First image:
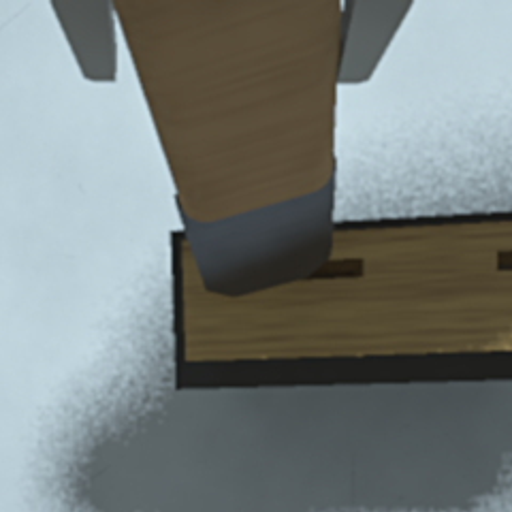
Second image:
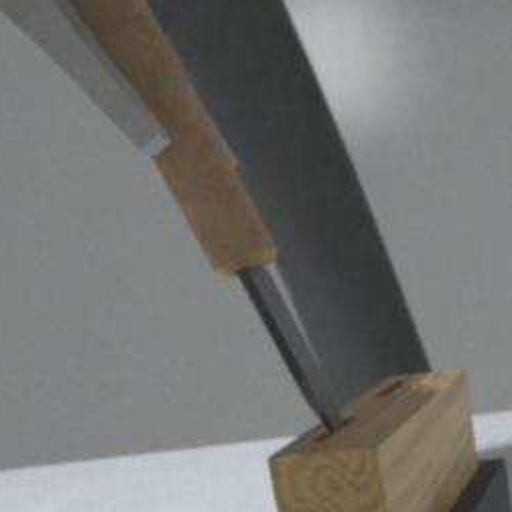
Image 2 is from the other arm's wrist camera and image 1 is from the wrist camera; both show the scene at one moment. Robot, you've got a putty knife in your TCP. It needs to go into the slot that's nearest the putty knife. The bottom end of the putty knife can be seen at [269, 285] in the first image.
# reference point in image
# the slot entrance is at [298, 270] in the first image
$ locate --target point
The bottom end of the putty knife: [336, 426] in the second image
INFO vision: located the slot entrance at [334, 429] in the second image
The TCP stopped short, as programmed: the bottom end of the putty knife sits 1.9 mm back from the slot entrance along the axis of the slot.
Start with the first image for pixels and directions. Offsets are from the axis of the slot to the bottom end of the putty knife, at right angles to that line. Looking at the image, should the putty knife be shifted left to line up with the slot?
No
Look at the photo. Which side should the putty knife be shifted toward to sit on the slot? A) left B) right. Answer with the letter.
B
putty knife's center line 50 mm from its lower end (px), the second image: [222, 215]
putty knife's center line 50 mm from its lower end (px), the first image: [246, 125]
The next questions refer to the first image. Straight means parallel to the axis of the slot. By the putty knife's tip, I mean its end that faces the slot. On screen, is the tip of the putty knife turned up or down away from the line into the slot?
down
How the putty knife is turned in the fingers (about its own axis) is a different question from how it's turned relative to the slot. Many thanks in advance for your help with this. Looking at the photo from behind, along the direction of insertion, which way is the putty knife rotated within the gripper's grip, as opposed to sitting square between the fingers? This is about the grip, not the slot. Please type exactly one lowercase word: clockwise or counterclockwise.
counterclockwise
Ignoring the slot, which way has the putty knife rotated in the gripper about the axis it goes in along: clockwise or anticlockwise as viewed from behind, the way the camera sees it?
anticlockwise
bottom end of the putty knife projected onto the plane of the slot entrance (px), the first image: [269, 286]
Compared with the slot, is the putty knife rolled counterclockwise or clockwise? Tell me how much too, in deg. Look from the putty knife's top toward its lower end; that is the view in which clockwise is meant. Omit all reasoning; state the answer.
counterclockwise, 13°
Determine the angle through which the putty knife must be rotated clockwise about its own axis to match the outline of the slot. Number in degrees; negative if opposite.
+13
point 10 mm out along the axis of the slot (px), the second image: [326, 386]
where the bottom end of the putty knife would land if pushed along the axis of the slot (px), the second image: [337, 434]
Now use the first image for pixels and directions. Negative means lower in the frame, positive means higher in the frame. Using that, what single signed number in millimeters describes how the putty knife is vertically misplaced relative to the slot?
-2.9 mm
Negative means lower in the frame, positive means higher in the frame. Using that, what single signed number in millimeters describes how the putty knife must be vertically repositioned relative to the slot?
+2.9 mm
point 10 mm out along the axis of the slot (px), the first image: [299, 264]
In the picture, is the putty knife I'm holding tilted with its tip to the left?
No
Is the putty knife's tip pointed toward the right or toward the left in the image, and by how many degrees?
Toward the right, 2°
